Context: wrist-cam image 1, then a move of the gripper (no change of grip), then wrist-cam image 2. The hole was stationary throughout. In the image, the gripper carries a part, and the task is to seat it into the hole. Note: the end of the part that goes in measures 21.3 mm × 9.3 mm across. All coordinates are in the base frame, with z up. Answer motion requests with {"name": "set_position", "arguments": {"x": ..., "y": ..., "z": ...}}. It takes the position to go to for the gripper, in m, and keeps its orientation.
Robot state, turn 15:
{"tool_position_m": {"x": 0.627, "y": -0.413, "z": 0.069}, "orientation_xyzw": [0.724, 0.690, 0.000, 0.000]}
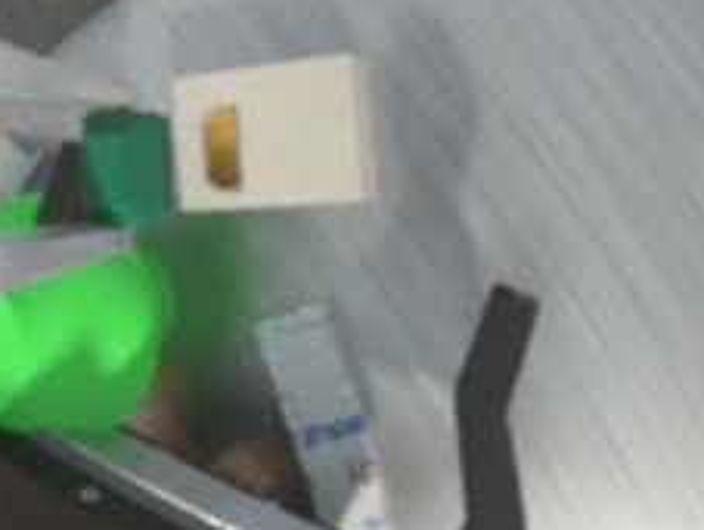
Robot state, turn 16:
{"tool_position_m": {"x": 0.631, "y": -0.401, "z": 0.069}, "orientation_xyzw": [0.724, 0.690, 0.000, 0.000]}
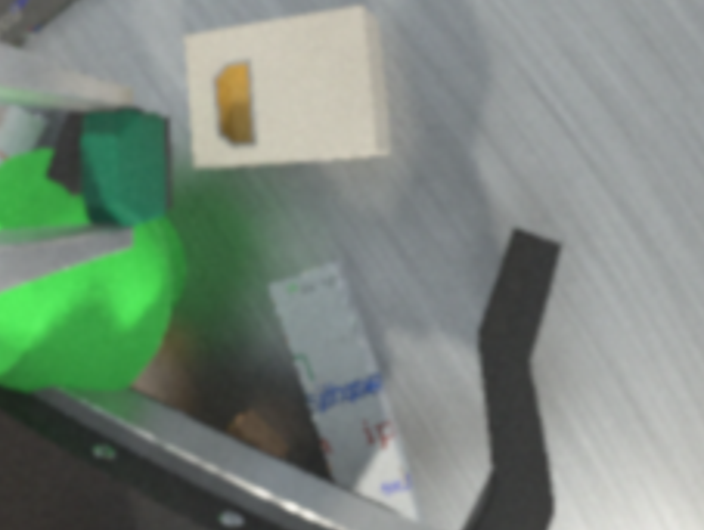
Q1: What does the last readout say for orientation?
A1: [0.724, 0.690, 0.000, 0.000]

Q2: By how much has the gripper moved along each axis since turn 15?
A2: {"x": 0.004, "y": 0.012, "z": 0.000}

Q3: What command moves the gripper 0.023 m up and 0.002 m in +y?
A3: {"name": "set_position", "arguments": {"x": 0.631, "y": -0.399, "z": 0.092}}
